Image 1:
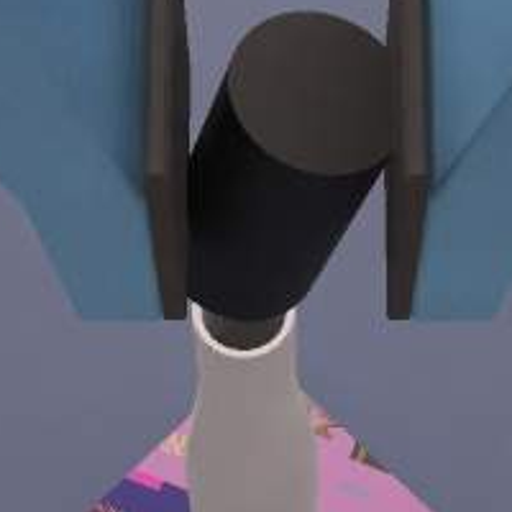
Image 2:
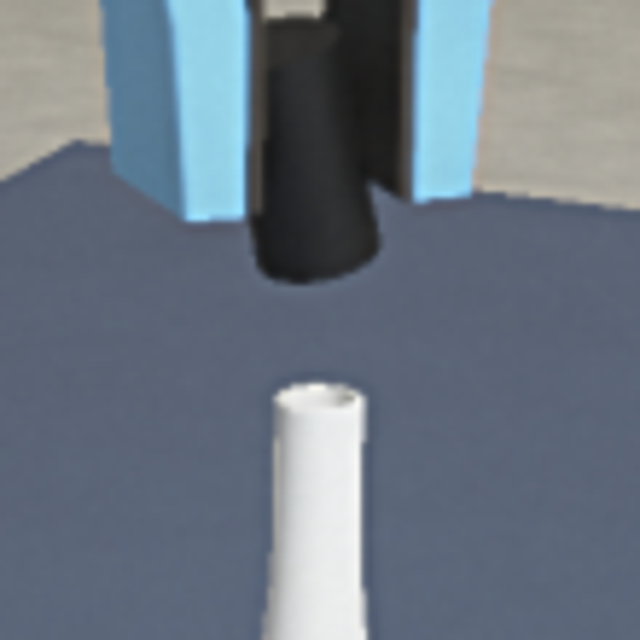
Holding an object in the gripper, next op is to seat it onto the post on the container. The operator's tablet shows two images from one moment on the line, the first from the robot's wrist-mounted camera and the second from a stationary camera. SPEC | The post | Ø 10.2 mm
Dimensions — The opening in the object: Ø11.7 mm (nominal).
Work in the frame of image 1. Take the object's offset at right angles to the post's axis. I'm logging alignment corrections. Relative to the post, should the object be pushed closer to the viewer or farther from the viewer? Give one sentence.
It should be pushed farther from the viewer.

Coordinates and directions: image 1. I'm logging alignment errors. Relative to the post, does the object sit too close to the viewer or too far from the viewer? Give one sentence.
It sits too close to the viewer.

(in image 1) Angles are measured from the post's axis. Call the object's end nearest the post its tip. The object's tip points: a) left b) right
a

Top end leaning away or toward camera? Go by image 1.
away
